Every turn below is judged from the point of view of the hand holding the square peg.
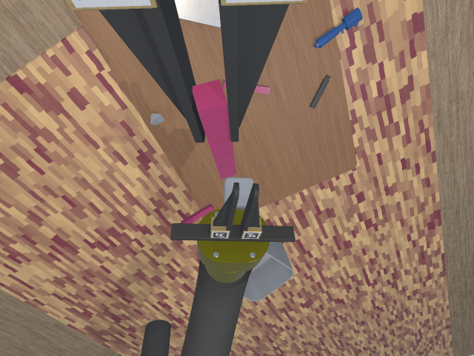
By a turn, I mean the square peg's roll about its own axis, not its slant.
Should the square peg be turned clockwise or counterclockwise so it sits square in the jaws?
Clockwise

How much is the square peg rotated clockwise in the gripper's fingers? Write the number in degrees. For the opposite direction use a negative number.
-15
